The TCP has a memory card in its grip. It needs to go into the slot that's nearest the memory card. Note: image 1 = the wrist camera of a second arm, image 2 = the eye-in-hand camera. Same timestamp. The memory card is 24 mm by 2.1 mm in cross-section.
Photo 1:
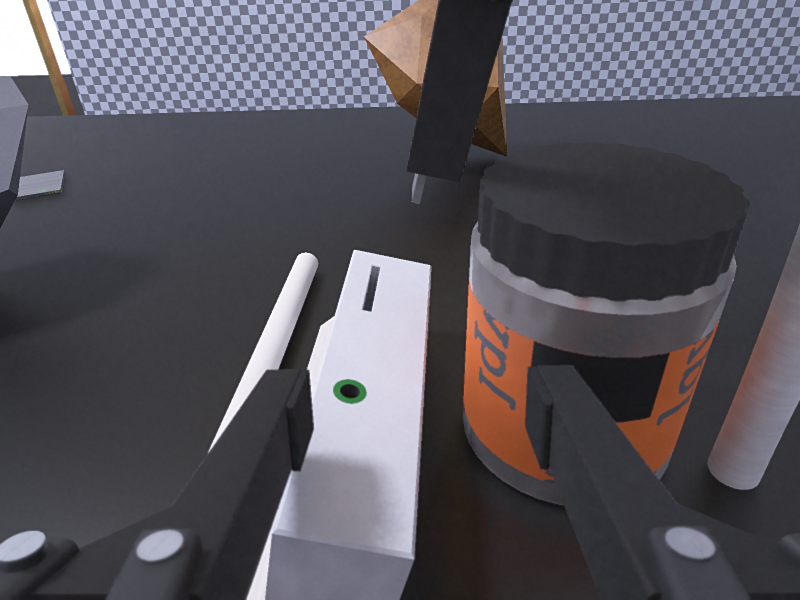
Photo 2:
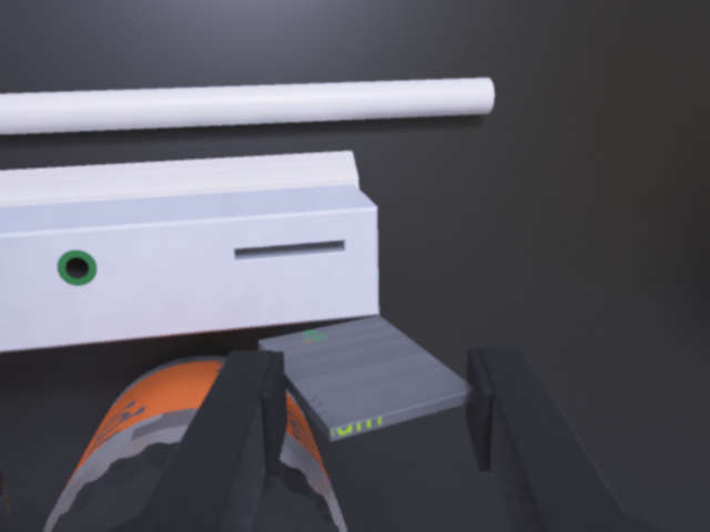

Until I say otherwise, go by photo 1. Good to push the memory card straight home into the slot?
No. Tilt the memory card's rear end 14° towards the camera, pivoting on its leading end. Move the memory card 6.8 mm left and 2.0 mm towards the camera. Then push it straight in.
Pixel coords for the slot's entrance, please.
(372, 286)
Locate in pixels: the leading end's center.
(415, 195)
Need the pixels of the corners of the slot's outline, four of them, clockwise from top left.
(372, 264), (380, 266), (371, 311), (362, 309)
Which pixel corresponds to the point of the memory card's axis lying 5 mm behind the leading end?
(419, 176)
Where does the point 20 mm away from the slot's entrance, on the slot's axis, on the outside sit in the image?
(383, 228)
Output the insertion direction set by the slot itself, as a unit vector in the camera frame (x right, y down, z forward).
[-0.19, 0.80, 0.57]
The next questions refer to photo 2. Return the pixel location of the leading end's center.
(321, 332)
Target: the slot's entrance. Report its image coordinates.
(290, 250)
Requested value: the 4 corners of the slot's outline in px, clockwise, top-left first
(234, 249), (344, 240), (344, 251), (235, 260)
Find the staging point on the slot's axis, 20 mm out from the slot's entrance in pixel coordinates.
(301, 279)
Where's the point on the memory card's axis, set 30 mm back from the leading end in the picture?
(400, 408)
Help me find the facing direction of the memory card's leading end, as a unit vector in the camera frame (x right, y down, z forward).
[-0.42, -0.29, 0.86]
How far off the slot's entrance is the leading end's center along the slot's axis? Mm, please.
31.0 mm
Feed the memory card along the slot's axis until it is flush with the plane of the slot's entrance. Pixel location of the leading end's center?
(300, 278)
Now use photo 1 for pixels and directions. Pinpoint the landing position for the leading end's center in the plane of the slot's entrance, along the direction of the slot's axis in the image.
(394, 287)
